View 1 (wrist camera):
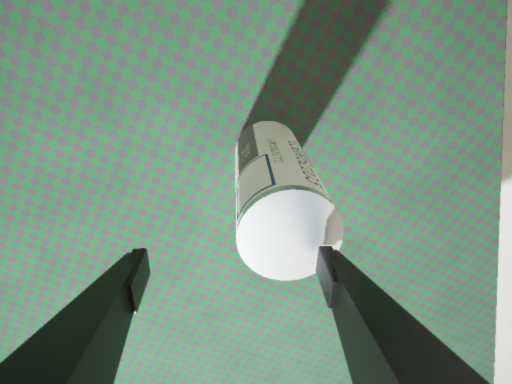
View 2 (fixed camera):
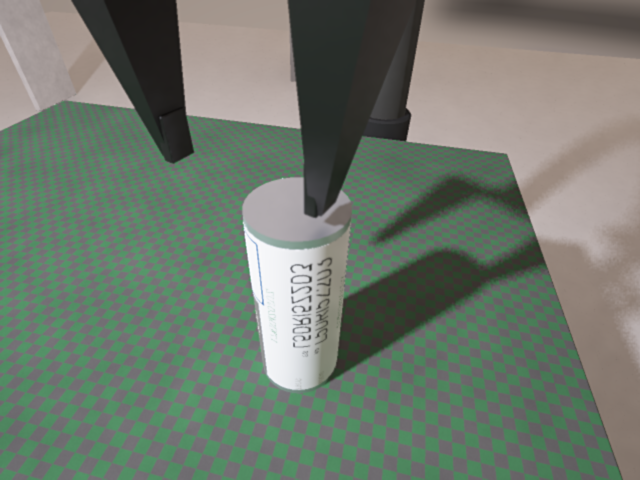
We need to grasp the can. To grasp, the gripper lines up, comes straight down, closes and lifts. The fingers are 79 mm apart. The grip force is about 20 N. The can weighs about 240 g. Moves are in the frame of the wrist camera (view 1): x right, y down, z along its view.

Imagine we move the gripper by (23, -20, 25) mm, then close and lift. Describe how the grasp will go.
It's held firmly, and lifts cleanly.

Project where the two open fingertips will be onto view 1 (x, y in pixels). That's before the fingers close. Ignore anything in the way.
(206, 215) and (350, 214)

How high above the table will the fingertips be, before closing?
113 mm
